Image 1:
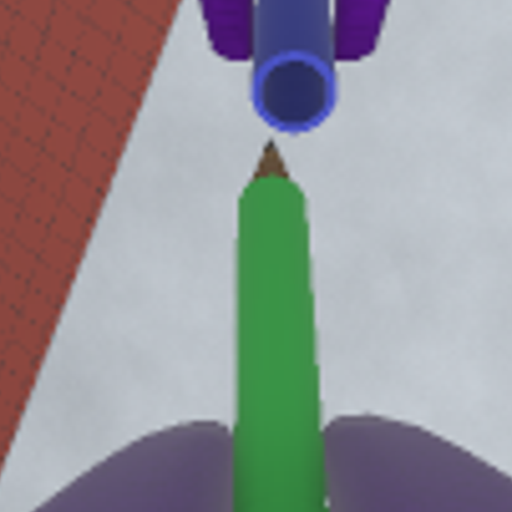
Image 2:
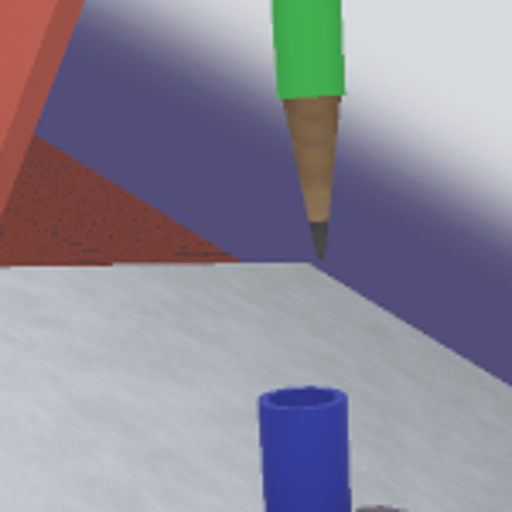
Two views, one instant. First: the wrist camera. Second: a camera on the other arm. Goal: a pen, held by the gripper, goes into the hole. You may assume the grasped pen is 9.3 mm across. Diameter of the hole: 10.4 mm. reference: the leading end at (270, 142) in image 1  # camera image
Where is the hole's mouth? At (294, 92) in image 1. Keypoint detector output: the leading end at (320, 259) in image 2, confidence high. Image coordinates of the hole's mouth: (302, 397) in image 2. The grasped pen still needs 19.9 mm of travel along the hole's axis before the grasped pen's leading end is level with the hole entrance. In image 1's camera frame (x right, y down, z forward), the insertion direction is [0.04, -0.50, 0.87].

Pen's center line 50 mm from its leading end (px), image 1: (275, 313)
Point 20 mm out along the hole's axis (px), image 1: (295, 141)
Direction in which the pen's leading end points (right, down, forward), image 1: [0.02, -0.52, 0.86]
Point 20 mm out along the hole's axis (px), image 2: (295, 260)
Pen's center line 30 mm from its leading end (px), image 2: (307, 28)
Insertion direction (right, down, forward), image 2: [0.05, 0.93, 0.35]
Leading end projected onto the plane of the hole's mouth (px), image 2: (326, 396)
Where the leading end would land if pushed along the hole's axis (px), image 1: (270, 94)

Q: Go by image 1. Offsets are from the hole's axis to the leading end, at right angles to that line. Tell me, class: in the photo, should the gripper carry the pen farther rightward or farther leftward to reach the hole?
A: It should carry it farther rightward.

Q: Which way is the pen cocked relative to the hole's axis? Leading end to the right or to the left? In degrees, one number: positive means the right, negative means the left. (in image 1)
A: -1

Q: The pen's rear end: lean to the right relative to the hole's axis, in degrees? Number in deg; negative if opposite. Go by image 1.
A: +1

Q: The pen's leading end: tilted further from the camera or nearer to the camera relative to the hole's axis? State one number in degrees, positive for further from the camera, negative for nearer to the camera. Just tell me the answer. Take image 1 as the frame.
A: -1

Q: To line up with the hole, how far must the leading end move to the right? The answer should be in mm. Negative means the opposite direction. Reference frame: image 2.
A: -3.6

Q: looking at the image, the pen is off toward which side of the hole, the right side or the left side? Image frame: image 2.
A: the right side
